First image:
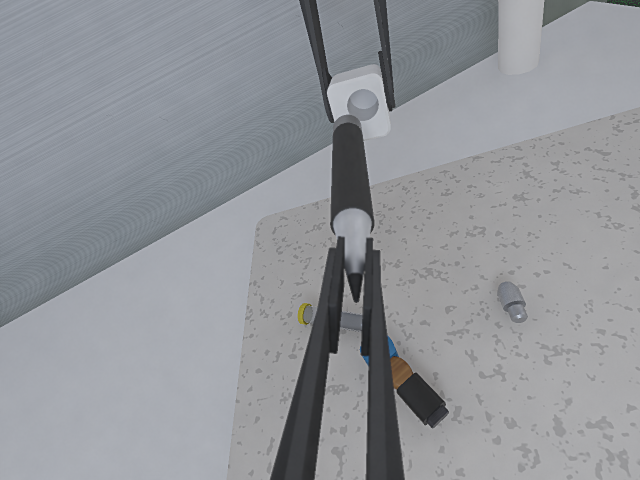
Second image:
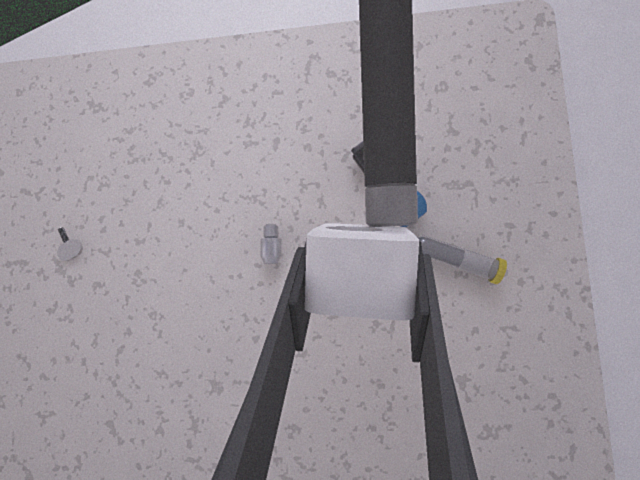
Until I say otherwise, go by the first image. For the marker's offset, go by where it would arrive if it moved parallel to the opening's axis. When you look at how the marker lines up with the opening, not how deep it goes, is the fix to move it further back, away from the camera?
No

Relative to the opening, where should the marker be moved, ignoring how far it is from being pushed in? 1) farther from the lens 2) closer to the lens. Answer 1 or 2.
2

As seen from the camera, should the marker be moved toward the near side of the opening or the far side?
near

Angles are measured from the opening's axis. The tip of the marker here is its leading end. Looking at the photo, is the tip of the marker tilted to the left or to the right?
To the left.

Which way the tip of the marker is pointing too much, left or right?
It points too much to the left.

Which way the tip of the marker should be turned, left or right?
It should be turned to the right.

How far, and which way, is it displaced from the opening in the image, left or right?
7 mm left
